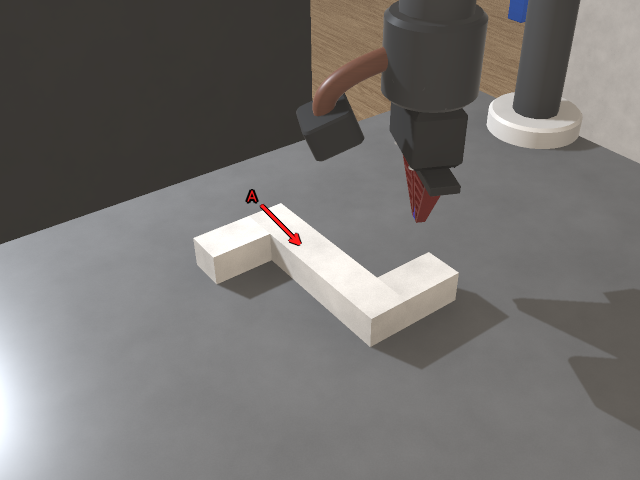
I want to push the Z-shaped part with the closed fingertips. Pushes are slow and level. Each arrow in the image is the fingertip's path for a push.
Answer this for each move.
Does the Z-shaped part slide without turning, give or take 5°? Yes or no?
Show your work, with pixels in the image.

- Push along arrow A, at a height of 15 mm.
Center of mass: [321, 268]
Path: [262, 206] to [298, 243]
The line of the push goes through the center of mass.
That leaves almost no lever to turn it.
Answer: Yes
